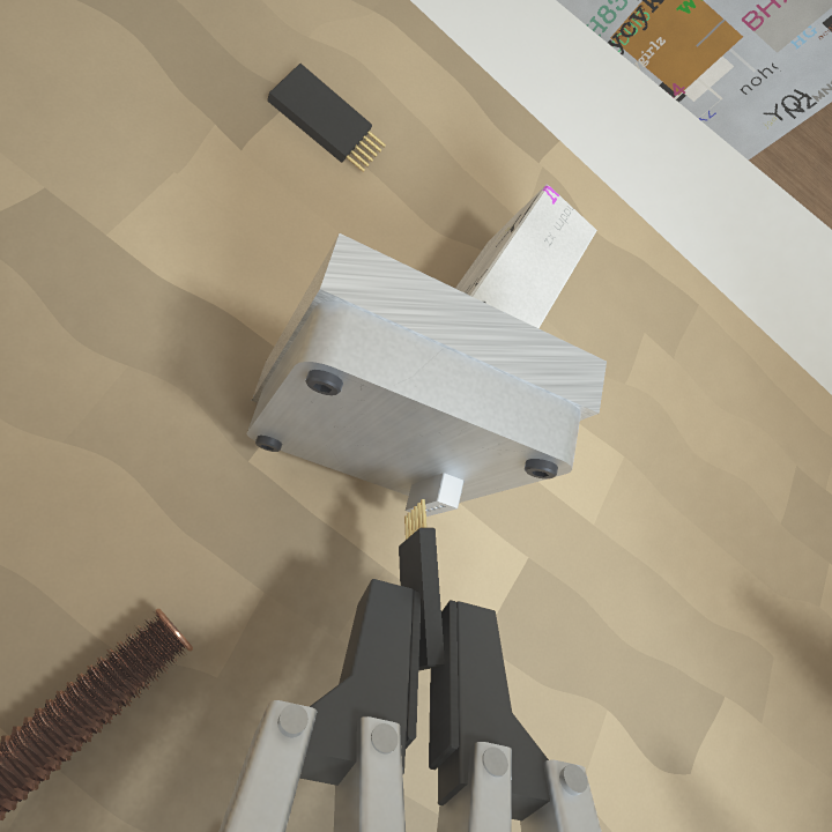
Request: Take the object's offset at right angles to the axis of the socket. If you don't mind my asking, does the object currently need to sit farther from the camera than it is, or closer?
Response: farther
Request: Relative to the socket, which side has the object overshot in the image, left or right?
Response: Left
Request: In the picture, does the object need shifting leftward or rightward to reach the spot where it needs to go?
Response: It needs shifting rightward.
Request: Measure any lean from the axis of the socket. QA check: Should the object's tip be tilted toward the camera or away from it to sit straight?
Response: The tip should be tilted 4° toward the camera.
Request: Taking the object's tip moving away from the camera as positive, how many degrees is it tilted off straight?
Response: 4°
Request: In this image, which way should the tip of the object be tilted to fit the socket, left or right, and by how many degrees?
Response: Right, 17 degrees
